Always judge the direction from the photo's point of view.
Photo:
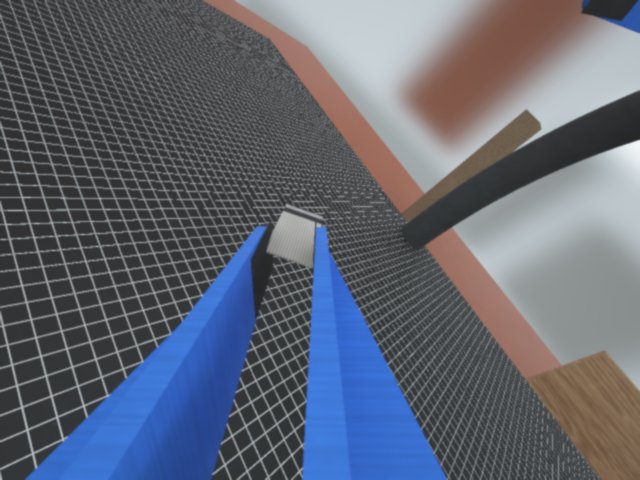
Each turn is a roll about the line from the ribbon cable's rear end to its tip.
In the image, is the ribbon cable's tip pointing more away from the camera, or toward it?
away
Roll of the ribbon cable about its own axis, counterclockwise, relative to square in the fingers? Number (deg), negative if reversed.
-19
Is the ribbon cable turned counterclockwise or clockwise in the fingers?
clockwise
